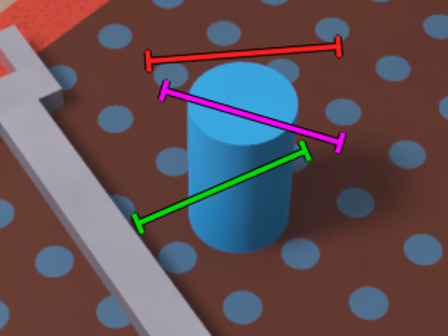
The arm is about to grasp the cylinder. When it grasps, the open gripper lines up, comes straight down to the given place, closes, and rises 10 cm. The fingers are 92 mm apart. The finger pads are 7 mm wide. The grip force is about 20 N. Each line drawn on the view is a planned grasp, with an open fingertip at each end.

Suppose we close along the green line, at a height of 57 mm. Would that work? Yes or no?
No
